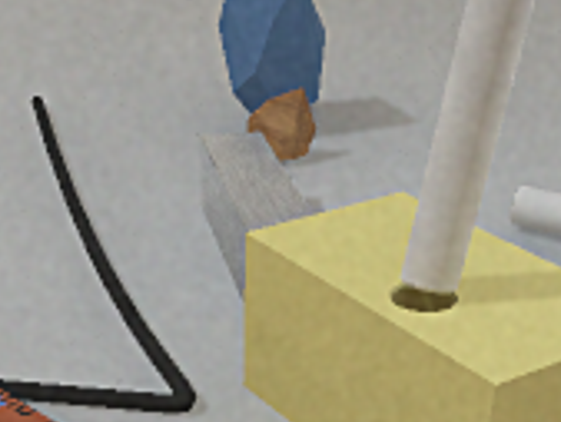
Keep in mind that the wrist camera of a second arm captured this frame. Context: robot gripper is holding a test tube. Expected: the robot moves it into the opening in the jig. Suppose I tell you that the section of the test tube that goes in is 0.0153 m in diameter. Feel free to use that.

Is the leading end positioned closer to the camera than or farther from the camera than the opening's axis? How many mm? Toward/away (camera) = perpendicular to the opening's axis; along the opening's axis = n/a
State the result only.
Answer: farther, 2.3 mm
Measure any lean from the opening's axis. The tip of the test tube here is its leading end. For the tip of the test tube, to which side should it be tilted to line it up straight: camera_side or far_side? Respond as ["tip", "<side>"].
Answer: ["tip", "far_side"]
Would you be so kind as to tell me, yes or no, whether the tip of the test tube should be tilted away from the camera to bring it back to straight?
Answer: Yes
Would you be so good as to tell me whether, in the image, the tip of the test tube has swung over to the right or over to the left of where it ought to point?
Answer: It has swung 6.8° over to the left.
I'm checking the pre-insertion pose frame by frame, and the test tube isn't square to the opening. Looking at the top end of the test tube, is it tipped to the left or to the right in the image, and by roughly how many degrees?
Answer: To the right, about 6.8°
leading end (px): (427, 286)
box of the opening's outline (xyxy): [391, 283, 454, 310]
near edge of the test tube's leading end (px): (428, 291)
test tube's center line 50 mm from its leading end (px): (480, 81)
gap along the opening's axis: 1.9 mm
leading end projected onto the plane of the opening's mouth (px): (427, 293)
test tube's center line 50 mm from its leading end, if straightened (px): (454, 86)
